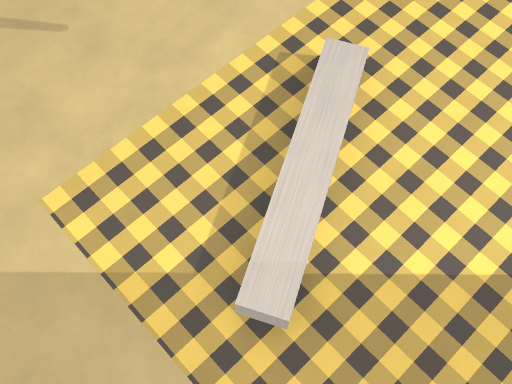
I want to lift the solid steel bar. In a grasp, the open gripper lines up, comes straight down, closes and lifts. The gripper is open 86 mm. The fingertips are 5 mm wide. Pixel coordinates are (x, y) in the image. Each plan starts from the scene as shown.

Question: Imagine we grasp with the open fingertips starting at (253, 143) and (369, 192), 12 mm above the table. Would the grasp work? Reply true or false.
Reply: true

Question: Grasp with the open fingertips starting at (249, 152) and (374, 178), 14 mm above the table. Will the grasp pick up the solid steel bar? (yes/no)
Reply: yes

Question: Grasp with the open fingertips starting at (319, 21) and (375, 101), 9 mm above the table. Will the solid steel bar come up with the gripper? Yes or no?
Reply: No
